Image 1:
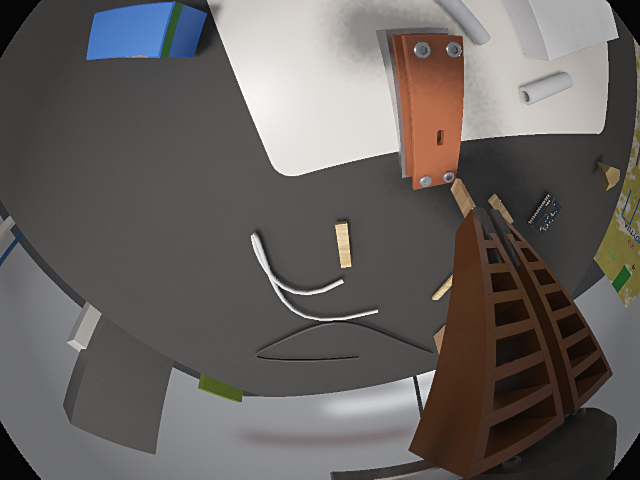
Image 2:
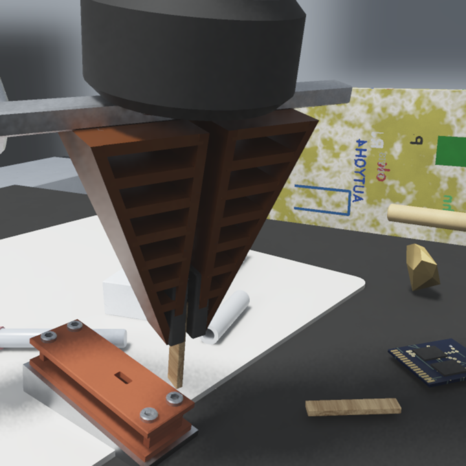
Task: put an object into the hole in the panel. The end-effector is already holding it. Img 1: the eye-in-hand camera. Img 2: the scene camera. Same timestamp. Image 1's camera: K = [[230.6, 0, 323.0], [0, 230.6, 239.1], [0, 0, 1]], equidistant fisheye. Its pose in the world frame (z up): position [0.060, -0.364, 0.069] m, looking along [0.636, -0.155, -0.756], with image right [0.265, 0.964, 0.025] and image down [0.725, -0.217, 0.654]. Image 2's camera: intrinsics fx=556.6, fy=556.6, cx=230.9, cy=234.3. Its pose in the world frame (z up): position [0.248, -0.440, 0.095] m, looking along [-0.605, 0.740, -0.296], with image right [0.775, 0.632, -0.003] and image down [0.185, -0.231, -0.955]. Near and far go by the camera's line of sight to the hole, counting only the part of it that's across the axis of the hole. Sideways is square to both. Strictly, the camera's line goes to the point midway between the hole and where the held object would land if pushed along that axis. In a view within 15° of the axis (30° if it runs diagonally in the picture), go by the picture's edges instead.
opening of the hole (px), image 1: [440, 137]
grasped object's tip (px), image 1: [455, 184]
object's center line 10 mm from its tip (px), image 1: [463, 199]
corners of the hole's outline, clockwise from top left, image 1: [437, 130], [444, 129], [443, 144], [436, 145]
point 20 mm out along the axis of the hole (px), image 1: [463, 163]
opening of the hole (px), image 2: [123, 377]
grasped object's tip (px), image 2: [174, 381]
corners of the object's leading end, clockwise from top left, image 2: [167, 377], [173, 374], [182, 386], [176, 389]
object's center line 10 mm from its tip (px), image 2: [176, 361]
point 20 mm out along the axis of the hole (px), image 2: [126, 334]
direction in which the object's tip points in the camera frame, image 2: [-0.09, 0.88, 0.47]
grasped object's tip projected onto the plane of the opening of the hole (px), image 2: [172, 399]
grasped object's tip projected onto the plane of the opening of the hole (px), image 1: [448, 174]
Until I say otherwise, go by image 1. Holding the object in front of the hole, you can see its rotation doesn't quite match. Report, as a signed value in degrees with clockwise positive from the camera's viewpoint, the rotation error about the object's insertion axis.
+16 degrees
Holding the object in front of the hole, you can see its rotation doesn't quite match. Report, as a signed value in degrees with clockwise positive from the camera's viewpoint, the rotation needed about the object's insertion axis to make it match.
-16 degrees
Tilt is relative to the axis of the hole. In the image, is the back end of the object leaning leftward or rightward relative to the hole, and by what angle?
Leftward, 4°
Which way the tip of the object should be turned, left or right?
It should be turned to the left.
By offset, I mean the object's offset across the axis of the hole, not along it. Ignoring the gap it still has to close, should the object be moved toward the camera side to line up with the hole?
Yes
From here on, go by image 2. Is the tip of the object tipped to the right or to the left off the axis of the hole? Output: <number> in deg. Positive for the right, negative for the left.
3
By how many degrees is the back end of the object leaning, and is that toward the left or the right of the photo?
3°, toward the left.
